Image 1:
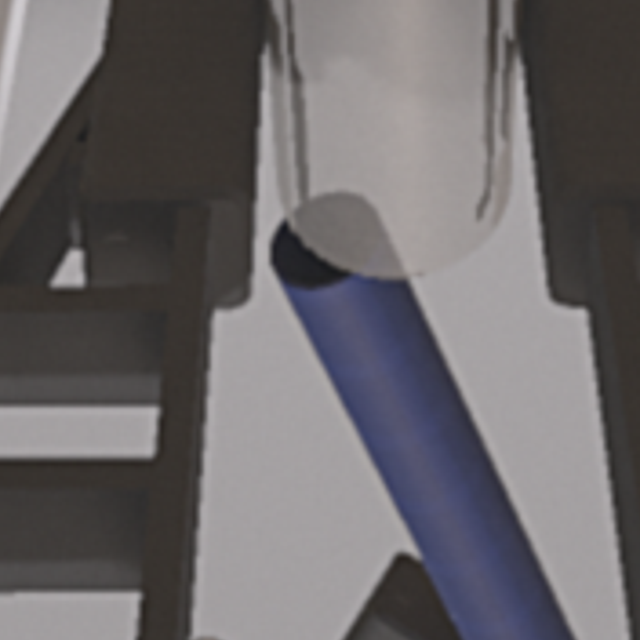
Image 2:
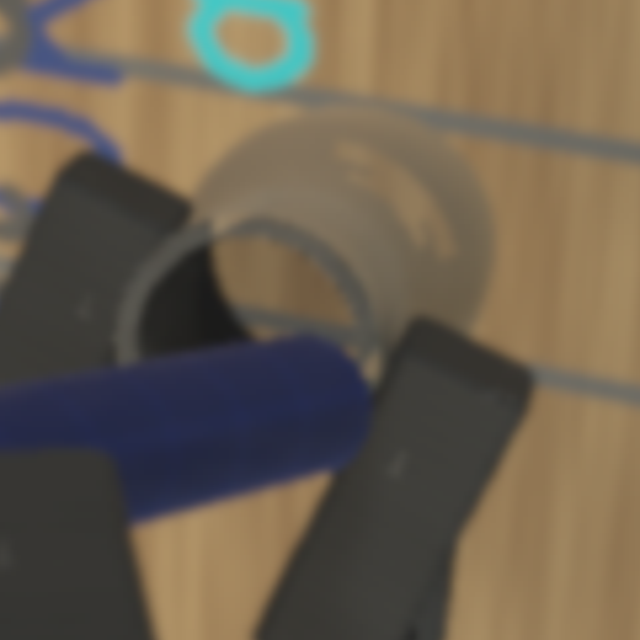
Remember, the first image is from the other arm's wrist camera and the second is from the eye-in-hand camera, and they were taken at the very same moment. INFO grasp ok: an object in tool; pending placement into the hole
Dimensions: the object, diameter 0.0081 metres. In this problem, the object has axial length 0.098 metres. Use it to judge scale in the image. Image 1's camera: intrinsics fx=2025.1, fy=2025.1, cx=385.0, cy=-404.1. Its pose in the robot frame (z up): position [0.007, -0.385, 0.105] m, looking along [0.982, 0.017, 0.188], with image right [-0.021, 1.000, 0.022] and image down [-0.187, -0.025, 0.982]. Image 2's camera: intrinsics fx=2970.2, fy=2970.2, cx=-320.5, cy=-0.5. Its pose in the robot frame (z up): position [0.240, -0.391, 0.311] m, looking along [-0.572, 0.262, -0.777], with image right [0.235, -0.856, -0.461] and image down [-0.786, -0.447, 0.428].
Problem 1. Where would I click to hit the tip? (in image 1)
(324, 239)

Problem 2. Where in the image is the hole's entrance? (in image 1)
(394, 176)

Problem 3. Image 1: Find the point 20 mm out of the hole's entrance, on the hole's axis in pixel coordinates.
(395, 337)

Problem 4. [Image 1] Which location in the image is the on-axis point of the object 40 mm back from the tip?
(486, 569)

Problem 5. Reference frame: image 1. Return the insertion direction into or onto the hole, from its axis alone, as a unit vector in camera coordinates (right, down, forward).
[-0.01, -0.77, -0.64]

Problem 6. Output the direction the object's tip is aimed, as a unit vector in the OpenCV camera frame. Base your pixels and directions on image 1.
[-0.30, -0.80, -0.51]

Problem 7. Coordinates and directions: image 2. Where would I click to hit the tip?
(304, 404)

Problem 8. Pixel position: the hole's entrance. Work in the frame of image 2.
(245, 345)

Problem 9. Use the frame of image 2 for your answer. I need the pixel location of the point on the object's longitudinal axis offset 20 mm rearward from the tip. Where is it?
(147, 440)

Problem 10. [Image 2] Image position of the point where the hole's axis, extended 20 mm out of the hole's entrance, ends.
(205, 383)

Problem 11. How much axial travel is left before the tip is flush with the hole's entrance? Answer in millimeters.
6.3 mm

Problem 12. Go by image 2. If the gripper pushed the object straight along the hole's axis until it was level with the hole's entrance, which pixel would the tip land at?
(314, 391)

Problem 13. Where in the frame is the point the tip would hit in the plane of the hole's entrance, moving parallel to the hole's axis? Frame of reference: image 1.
(322, 185)

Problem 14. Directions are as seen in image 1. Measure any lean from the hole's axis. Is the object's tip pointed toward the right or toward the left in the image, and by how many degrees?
Toward the left, 16.7°

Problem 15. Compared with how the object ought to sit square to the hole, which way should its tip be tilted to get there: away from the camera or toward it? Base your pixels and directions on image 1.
Toward it

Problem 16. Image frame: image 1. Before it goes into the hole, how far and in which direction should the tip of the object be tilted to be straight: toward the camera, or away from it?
8.0° toward the camera

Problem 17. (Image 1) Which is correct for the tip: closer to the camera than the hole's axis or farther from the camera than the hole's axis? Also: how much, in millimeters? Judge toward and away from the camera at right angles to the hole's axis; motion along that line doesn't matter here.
closer, 0.5 mm
